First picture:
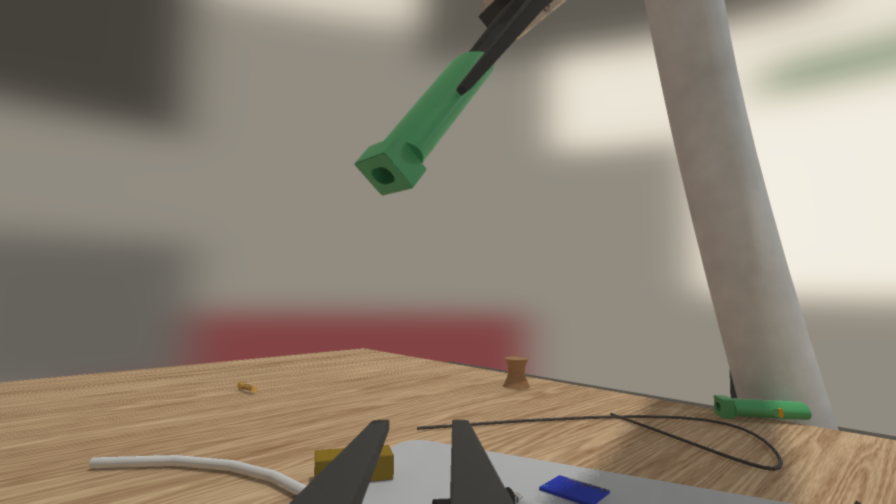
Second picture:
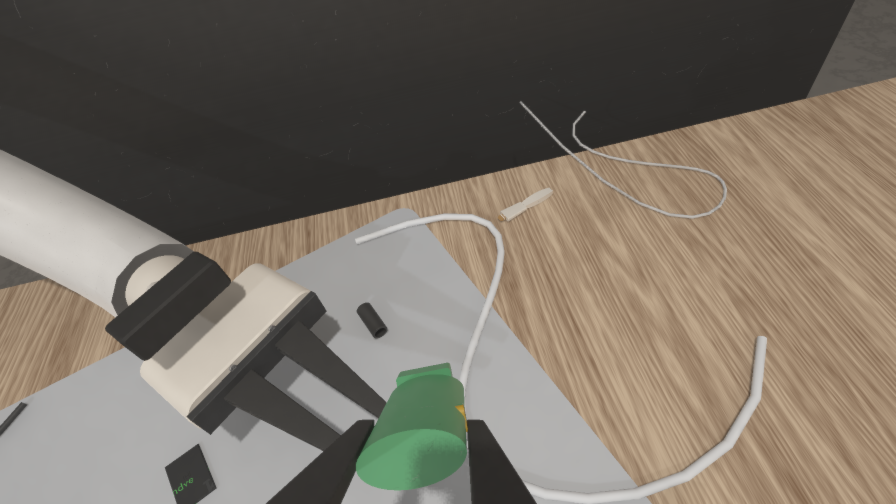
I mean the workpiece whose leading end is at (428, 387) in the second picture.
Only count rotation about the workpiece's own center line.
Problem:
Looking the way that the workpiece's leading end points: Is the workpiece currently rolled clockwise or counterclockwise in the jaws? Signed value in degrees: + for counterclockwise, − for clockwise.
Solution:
10.8
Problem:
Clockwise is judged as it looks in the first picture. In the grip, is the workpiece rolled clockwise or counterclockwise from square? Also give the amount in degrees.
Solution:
clockwise, 10.8 degrees
